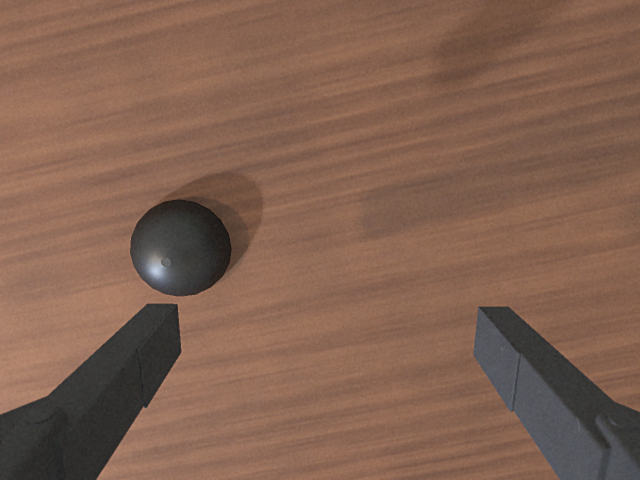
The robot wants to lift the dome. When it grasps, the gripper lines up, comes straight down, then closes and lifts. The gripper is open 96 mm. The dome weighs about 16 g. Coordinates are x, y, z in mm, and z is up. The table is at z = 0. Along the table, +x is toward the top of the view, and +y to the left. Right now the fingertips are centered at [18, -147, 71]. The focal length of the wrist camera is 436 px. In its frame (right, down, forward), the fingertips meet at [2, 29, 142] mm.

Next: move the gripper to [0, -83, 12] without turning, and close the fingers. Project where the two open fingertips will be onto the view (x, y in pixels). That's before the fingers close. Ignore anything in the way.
[86, 306] and [291, 308]

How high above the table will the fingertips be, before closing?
12 mm

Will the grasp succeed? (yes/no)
no

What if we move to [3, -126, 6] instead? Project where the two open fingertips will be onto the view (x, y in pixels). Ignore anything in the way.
[181, 294] and [382, 296]

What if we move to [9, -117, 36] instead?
[135, 308] and [370, 310]

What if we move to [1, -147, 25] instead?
[216, 316] and [436, 318]

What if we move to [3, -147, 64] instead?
[190, 359] and [464, 362]

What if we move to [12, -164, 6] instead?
[261, 277] and [464, 279]

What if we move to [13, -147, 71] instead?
[181, 342] and [474, 345]

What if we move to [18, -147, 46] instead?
[200, 299] and [453, 301]
